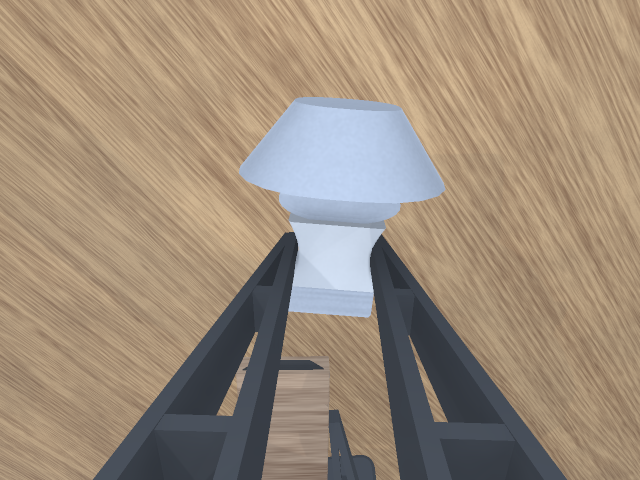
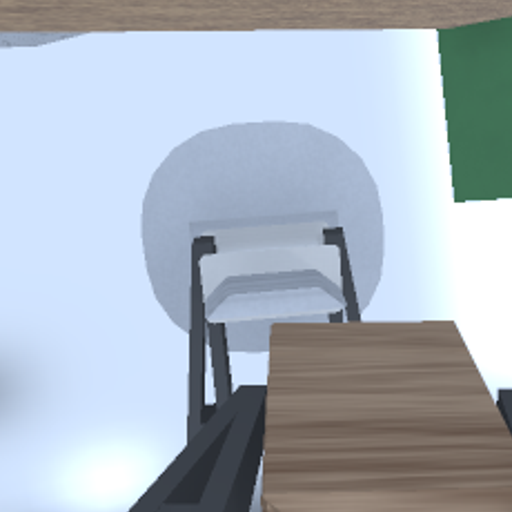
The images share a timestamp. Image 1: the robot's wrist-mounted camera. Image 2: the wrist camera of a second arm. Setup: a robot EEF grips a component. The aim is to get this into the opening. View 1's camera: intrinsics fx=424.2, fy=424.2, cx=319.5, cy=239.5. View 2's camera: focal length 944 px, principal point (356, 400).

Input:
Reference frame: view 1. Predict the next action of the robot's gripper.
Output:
Swing the component's rear end 4° left, pivoting on its tip. Turn it 3° counterclockwise, as seen from its rear end. Shift the component 10.8 mm left and 1.0 mm closer to the camera. Then push it straight in.
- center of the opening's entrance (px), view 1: (283, 365)
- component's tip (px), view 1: (328, 310)
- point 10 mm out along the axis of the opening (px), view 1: (282, 330)
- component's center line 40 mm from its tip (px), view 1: (344, 136)
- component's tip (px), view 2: (275, 302)
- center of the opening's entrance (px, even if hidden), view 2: (363, 346)
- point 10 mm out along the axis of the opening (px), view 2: (357, 320)
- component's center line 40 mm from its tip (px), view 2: (263, 232)
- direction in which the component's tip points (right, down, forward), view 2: [0.13, 0.40, -0.91]
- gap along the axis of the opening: 14.8 mm
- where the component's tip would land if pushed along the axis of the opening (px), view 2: (274, 339)
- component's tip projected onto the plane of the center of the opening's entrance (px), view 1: (327, 361)
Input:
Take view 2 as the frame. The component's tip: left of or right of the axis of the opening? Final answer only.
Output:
left
